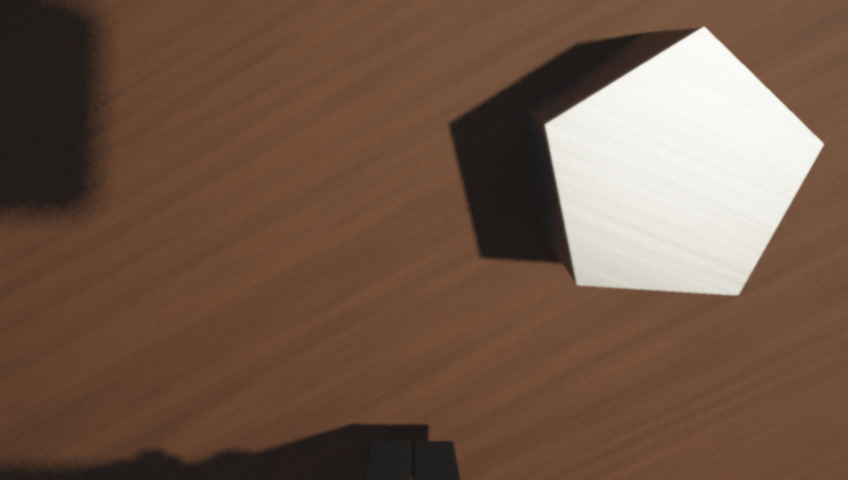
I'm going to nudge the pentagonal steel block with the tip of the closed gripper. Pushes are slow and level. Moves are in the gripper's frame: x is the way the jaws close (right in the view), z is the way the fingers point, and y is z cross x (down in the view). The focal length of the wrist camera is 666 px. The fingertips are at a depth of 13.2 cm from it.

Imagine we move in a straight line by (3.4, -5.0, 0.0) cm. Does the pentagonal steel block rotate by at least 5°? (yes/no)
no

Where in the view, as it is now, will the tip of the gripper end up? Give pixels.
(605, 221)
